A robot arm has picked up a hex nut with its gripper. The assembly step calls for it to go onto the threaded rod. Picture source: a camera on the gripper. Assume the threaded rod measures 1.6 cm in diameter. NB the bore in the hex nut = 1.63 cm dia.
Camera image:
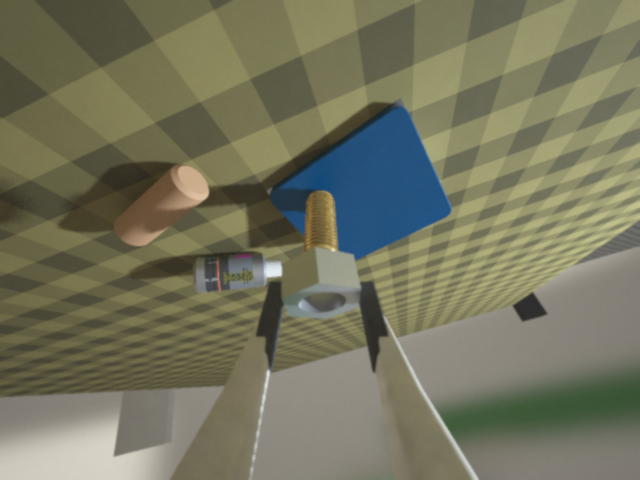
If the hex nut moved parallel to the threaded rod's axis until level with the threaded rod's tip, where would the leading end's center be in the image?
(319, 245)
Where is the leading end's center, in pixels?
(319, 269)
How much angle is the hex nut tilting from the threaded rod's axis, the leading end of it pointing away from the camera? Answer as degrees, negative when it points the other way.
-12
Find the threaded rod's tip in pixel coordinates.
(320, 259)
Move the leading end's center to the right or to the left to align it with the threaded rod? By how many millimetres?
right, 0.6 mm
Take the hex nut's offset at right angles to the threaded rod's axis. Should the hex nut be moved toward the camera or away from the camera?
away from the camera
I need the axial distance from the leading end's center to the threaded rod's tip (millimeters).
13.5 mm
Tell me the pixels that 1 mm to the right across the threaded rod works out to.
2.3
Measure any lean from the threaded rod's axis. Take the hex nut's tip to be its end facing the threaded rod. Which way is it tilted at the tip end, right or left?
left
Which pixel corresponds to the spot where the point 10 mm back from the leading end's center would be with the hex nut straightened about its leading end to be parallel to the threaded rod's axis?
(319, 290)
